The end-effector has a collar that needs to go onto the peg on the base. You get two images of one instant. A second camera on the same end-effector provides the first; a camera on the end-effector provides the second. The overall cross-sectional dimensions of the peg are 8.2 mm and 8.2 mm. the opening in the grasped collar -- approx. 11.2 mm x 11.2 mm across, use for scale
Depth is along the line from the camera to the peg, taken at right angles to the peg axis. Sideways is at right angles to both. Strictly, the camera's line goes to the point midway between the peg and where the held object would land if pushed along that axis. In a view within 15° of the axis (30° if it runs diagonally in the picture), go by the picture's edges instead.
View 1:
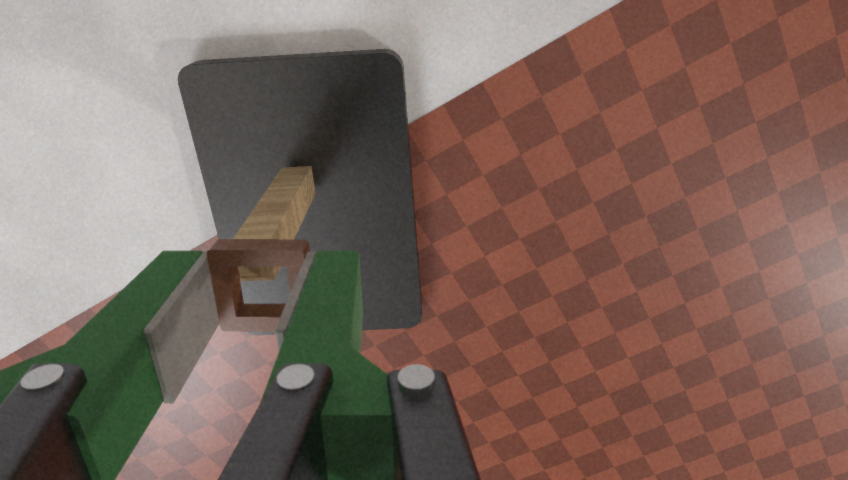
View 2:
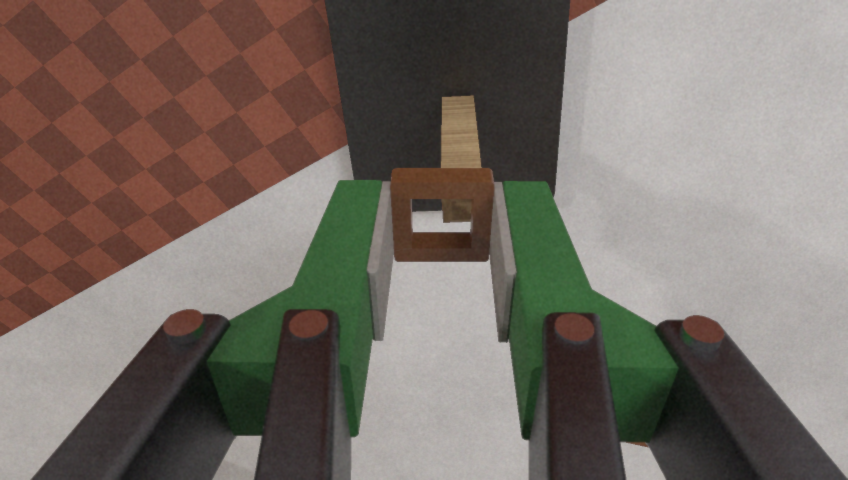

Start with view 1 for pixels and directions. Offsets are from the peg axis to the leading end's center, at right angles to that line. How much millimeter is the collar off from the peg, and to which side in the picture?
4.3 mm to the right
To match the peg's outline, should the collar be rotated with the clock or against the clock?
against
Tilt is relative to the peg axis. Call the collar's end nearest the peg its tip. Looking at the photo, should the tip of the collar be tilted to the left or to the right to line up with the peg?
To the left.
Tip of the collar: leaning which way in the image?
Right
